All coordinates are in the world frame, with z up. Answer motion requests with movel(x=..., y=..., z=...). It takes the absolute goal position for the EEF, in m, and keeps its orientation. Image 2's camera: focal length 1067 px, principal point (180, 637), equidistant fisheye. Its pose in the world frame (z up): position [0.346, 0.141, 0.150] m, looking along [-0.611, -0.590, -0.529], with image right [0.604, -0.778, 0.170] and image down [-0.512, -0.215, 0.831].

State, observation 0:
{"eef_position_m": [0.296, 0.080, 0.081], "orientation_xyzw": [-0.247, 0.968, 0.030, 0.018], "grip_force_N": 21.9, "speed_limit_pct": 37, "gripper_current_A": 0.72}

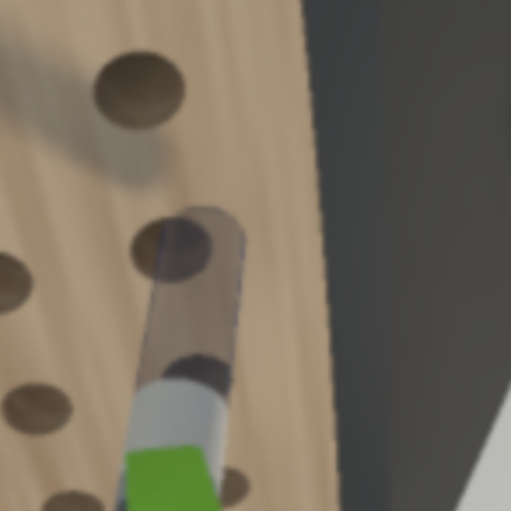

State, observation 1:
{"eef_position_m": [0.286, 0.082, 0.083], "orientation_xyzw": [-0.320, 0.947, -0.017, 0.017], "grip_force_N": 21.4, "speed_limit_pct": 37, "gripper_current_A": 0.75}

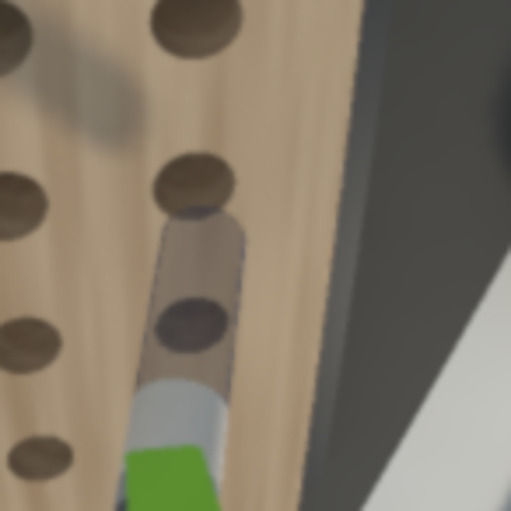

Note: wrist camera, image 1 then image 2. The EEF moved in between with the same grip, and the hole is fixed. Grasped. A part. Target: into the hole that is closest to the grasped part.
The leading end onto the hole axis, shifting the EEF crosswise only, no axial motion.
movel(x=0.287, y=0.082, z=0.083)
